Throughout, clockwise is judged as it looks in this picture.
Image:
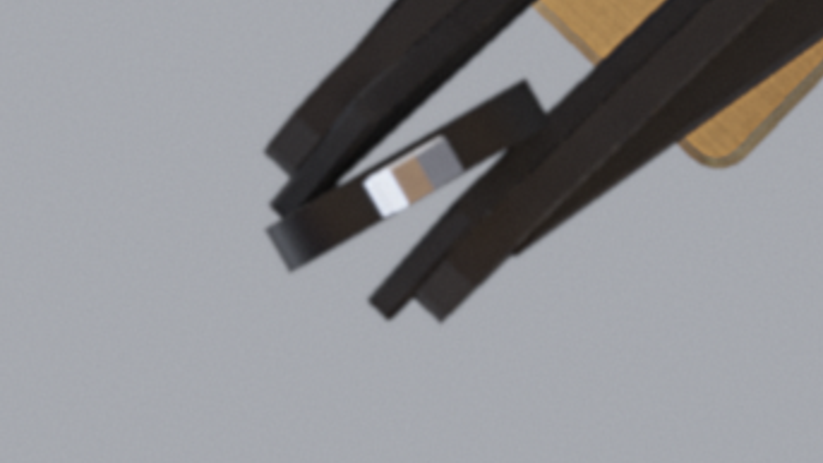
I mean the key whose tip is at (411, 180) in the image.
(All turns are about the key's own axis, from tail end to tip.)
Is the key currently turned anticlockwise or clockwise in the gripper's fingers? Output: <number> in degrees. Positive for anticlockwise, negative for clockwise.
-15.8
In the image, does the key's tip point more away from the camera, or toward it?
toward
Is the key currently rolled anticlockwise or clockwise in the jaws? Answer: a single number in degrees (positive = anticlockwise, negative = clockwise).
-15.8
